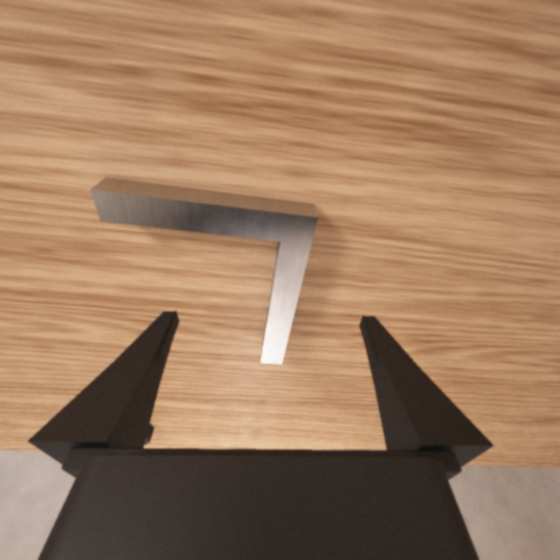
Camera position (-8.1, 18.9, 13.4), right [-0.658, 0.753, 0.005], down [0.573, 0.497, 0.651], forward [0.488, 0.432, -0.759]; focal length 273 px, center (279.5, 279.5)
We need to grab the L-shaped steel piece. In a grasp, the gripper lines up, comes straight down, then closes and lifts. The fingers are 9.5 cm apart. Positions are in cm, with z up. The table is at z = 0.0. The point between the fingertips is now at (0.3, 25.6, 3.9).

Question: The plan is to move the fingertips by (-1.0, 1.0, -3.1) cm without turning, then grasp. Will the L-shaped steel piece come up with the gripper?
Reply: Yes.

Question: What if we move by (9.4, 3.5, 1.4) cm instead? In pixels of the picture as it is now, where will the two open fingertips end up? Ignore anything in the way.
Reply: (154, 421) and (290, 423)

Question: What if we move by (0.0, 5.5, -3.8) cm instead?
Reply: (263, 309) and (396, 312)
